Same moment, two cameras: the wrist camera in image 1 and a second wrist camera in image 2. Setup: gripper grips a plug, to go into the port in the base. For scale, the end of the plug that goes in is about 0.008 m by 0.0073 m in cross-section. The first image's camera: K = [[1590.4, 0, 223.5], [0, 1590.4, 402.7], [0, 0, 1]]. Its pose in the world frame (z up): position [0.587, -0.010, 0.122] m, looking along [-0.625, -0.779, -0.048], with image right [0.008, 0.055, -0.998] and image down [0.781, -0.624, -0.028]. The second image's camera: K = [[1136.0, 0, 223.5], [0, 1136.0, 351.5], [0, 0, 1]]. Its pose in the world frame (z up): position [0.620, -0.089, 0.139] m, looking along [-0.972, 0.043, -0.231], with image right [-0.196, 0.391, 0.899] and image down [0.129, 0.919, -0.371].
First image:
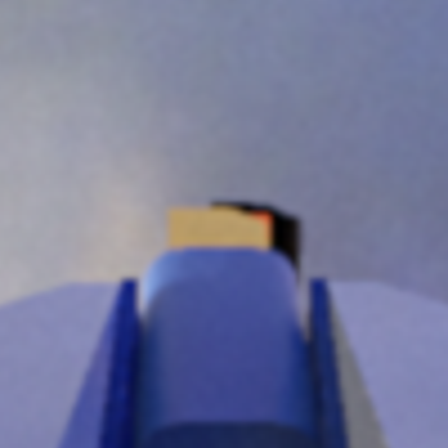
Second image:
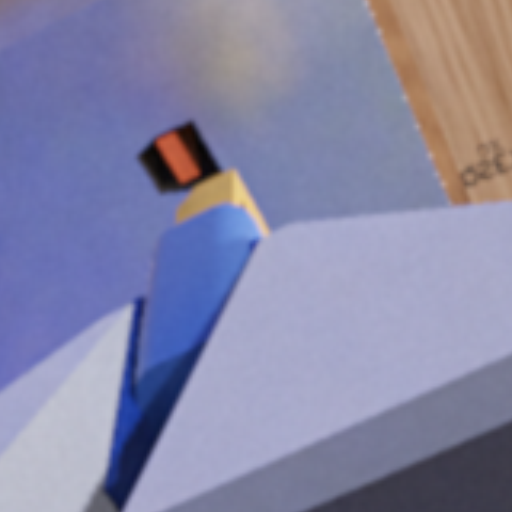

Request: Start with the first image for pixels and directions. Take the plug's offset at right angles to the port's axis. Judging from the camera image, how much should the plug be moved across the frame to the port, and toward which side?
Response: 4 mm toward the right
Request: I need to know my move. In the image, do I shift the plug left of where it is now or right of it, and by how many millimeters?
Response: Right of it, 4 mm
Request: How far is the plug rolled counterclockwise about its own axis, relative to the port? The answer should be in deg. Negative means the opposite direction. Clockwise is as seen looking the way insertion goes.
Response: 2
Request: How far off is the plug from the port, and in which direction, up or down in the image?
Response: 1 mm up
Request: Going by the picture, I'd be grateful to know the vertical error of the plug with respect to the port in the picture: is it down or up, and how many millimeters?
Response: Up, 1 mm
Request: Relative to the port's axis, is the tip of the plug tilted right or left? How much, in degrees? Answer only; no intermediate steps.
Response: Right, 1°
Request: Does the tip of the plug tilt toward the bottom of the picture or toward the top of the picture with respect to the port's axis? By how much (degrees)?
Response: Up, 15°
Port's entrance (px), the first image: [254, 254]
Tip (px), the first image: [216, 256]
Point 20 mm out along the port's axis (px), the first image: [271, 283]
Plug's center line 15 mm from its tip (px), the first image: [220, 338]
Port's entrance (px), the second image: [178, 162]
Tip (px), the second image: [220, 214]
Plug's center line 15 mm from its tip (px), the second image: [218, 277]
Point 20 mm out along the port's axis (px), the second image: [192, 276]
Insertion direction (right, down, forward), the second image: [-0.10, -0.69, 0.72]
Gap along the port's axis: 11 mm
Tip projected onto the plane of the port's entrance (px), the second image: [210, 154]
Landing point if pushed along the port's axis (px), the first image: [211, 242]
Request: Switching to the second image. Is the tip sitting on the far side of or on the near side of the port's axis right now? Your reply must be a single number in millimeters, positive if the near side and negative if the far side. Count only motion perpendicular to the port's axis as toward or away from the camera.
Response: 0
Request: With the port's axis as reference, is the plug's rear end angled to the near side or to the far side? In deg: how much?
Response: Near side, 15°
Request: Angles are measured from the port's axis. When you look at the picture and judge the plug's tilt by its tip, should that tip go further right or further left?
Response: The tip should go further left.
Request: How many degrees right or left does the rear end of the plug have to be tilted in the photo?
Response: 5° right.
